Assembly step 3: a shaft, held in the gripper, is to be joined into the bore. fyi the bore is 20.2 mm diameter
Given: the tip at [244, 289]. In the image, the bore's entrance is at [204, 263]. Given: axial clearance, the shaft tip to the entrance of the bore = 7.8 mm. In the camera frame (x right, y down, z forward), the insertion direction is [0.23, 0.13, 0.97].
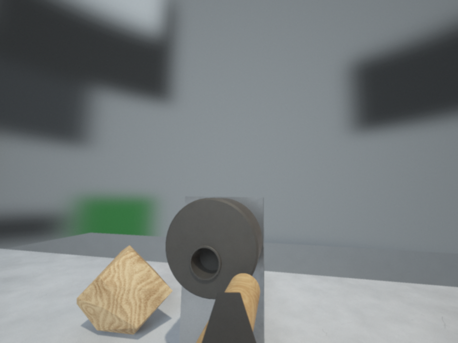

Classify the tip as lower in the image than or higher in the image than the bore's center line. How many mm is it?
11.4 mm lower

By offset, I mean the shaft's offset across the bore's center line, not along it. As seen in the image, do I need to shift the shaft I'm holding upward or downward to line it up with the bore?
upward
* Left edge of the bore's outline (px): [190, 262]
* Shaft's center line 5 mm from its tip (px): [243, 293]
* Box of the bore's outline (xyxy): [190, 247, 218, 278]
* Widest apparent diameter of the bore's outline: 31 px
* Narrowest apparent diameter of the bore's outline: 28 px
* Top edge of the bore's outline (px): [204, 247]
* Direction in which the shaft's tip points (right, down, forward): [0.23, 0.13, 0.97]
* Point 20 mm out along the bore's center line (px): [193, 273]
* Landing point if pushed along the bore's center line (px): [246, 284]
